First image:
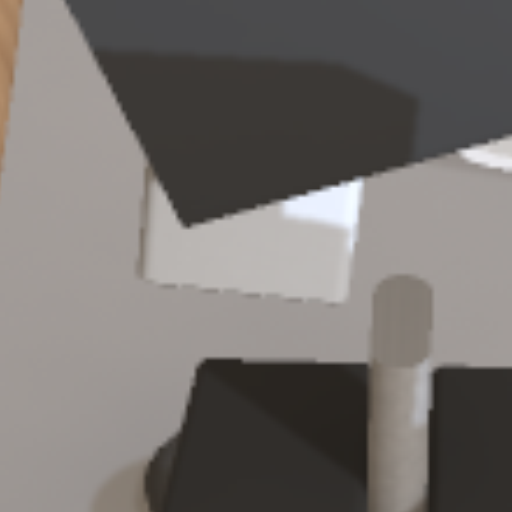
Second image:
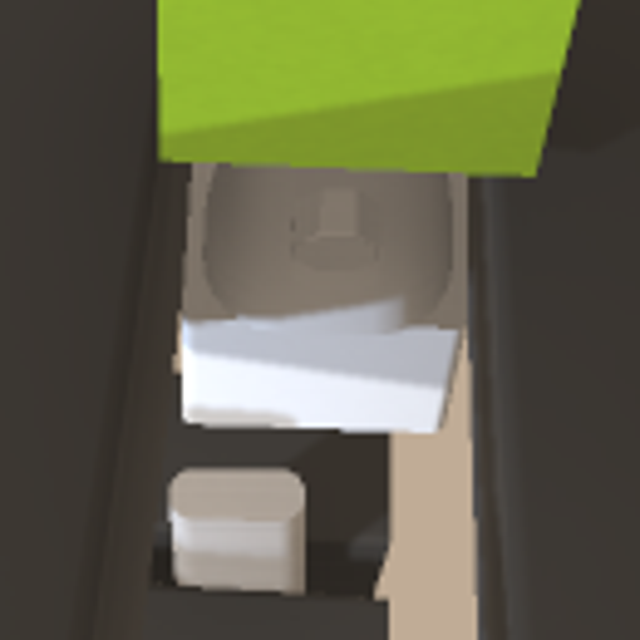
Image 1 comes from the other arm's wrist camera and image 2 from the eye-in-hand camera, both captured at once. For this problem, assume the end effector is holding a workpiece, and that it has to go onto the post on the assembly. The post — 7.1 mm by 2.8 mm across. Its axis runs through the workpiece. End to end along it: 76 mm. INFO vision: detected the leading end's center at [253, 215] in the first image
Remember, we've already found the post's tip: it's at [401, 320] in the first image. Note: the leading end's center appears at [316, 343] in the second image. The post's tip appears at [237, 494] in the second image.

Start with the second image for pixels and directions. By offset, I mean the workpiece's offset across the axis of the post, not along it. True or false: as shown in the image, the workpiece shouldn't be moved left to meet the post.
False

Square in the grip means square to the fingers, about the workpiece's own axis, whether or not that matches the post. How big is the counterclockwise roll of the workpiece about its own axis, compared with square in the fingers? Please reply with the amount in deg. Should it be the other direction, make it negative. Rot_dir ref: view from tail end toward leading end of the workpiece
0

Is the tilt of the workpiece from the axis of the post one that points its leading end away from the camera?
Yes

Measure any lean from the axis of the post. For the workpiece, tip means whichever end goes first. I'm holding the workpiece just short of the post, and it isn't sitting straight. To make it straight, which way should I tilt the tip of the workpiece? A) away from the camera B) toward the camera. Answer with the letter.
B

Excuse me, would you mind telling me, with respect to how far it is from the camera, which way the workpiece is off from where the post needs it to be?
Too far from the camera

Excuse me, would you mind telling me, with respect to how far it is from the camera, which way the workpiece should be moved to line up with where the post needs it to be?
Nearer the camera

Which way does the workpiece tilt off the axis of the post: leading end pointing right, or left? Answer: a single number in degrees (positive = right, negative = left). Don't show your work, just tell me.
-2

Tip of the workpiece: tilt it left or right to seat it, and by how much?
Right by 2°

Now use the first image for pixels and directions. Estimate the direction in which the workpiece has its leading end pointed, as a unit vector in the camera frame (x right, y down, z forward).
[-0.12, 0.86, 0.50]

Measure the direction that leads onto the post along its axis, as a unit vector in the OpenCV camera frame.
[-0.02, 0.84, 0.54]

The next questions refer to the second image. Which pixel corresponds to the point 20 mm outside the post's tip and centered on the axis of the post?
[228, 305]

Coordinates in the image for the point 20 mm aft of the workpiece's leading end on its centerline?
[335, 178]

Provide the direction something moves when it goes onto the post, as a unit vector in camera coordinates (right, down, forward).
[-0.04, 0.67, 0.74]

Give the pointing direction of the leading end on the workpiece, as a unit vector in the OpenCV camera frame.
[-0.09, 0.60, 0.80]

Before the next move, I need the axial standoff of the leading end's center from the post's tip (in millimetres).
3

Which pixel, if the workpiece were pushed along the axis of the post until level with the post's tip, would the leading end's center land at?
[316, 370]

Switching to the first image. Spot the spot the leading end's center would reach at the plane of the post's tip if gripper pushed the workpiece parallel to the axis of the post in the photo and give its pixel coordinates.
[254, 266]
